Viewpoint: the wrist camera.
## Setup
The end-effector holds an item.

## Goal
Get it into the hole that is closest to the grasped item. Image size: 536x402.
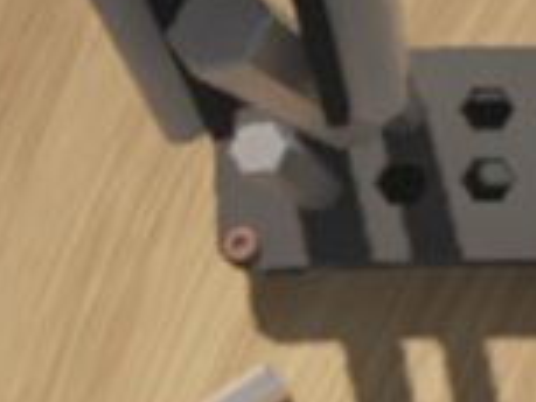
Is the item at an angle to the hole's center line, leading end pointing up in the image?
Yes
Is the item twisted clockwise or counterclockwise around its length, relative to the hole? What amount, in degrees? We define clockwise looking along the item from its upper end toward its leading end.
Counterclockwise, 1 degree
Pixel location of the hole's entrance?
[401, 183]
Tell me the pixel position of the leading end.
[355, 119]
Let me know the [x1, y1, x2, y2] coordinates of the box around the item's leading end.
[327, 94, 383, 144]
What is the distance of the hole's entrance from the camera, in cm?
17.4 cm
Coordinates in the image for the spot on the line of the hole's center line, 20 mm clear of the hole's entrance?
[386, 163]
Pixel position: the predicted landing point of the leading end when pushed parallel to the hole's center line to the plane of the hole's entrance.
[401, 179]
